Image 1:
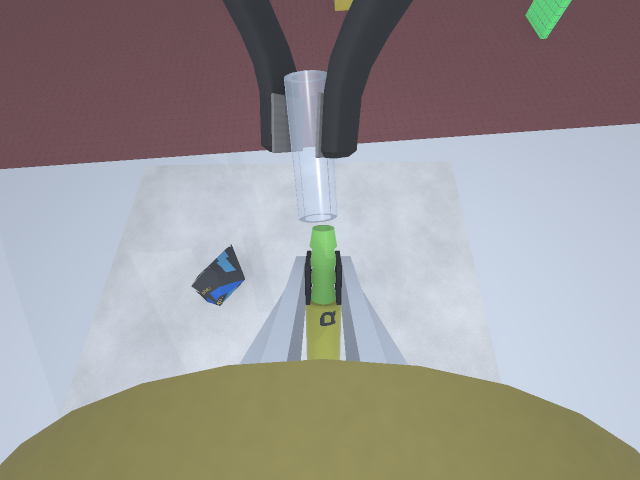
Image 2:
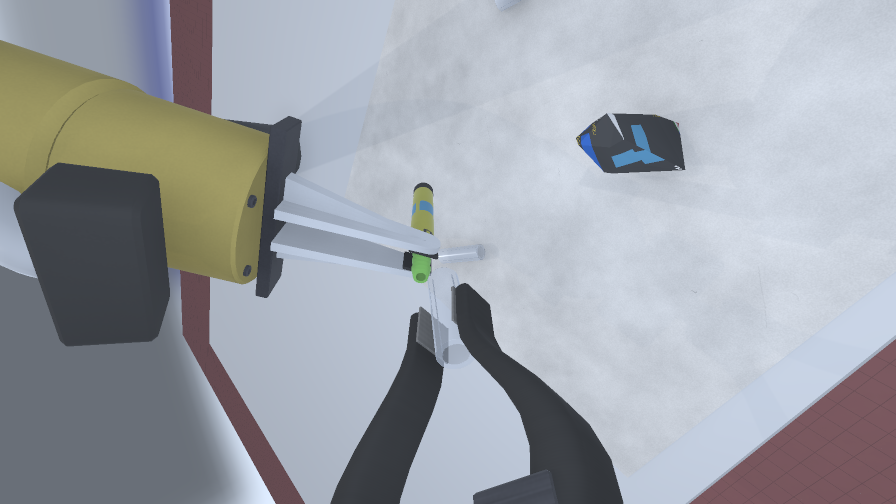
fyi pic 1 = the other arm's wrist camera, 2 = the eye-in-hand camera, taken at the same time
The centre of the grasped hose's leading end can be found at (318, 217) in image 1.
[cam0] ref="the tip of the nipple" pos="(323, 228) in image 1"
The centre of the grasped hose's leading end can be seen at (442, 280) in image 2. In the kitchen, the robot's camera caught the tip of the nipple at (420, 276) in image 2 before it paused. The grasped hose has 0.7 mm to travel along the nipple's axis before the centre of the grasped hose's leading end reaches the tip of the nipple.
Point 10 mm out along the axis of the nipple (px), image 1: (323, 198)
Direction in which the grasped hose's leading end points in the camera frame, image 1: [0.08, 0.95, 0.30]
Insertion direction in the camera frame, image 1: [0.01, 0.94, 0.35]
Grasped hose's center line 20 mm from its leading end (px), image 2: (447, 307)
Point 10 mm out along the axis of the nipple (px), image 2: (420, 290)
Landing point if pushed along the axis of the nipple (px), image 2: (442, 279)
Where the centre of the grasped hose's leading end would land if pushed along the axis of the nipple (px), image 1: (318, 219)
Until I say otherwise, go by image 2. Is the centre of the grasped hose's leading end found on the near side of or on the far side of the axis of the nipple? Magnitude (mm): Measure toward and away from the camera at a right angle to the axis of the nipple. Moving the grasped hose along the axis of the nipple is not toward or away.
1.6 mm to the far side
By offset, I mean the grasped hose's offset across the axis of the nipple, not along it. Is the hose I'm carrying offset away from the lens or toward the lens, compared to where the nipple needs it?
It's offset away from the lens.
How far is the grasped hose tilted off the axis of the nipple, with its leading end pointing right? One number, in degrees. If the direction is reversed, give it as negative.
-3.7
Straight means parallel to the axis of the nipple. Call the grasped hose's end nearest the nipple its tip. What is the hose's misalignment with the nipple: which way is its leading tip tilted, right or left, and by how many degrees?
Left, 3.7 degrees
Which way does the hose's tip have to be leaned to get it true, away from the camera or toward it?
Toward
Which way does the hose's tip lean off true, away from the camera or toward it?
Away
